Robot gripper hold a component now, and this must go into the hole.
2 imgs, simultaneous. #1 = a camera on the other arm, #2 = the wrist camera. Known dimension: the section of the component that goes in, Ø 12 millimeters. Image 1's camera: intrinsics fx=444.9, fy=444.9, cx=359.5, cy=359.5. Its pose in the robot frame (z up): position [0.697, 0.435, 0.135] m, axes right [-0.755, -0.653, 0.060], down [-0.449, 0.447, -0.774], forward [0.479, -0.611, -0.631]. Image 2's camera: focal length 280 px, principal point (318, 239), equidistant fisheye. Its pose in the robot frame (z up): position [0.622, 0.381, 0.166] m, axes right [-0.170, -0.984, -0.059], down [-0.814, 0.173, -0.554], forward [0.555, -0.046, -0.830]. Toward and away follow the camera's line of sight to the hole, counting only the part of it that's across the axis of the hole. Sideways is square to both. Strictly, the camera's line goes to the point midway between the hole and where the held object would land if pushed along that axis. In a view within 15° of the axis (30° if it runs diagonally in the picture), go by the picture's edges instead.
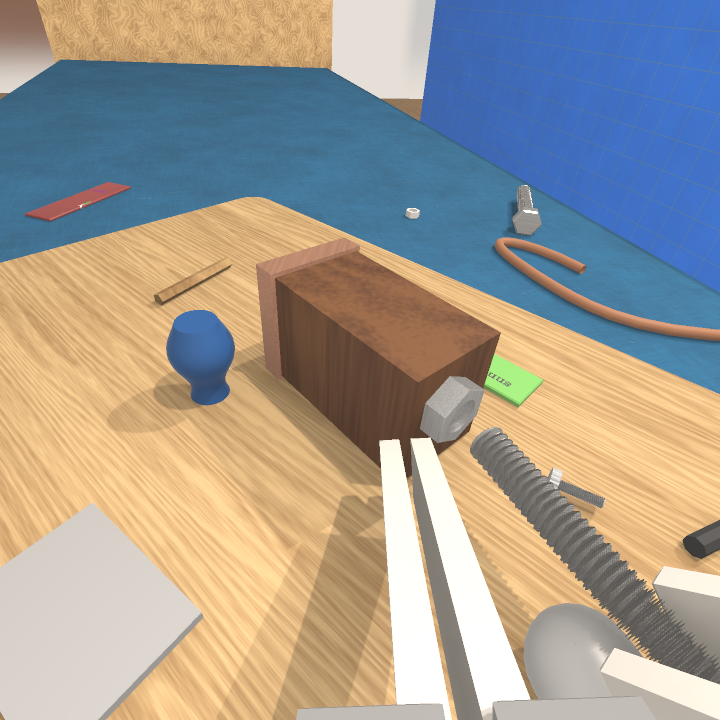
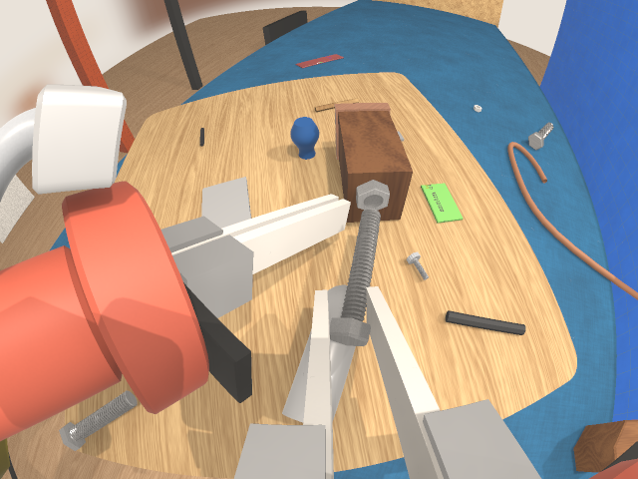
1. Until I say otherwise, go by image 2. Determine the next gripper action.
Tilt the component's tail end 14.9° right and 4.3° away from the camera, pivoting on its tip. Move the component 2.9 mm right and 1.5 mm away from the camera. Then guide it straight in.
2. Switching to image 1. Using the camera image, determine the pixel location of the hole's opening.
(462, 416)
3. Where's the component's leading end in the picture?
(484, 440)
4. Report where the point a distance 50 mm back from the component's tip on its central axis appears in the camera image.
(626, 598)
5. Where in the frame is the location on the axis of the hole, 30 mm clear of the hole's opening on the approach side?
(546, 478)
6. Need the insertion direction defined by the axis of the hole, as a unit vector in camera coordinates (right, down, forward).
[-0.66, -0.51, 0.56]
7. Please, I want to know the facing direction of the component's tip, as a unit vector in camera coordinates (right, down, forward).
[-0.44, -0.58, 0.69]
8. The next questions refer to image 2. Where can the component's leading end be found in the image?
(371, 214)
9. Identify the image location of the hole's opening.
(373, 201)
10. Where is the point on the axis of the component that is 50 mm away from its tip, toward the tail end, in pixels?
(358, 288)
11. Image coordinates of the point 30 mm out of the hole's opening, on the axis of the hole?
(381, 240)
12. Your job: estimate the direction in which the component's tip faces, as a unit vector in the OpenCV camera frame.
[0.23, -0.81, 0.54]
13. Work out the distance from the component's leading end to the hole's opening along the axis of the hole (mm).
11.0 mm
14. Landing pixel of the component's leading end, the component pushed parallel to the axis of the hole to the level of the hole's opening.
(368, 200)
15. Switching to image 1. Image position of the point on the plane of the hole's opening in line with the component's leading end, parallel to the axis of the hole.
(456, 419)
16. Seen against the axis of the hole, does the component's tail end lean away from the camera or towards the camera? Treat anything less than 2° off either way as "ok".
towards
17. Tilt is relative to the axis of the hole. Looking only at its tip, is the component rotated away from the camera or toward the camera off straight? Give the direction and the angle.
Away from the camera, 11.2°
